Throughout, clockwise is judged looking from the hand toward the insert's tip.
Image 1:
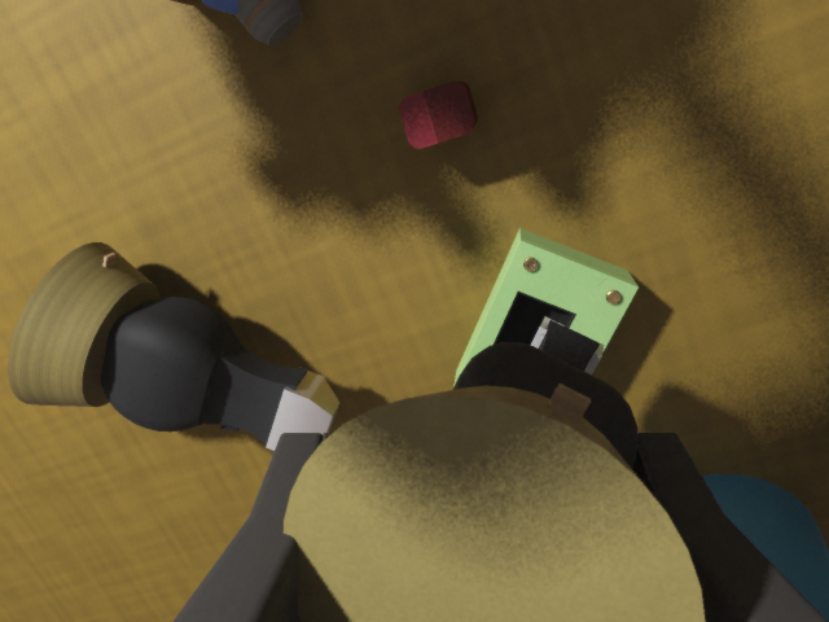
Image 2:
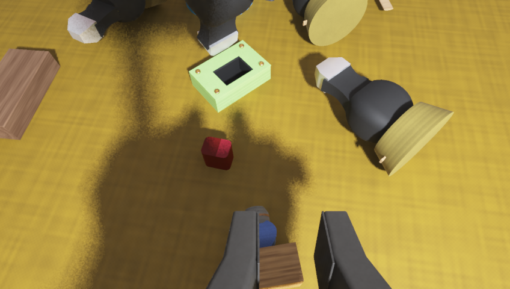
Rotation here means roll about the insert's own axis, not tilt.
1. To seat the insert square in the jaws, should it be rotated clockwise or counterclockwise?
counterclockwise

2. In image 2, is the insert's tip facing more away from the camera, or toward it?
away
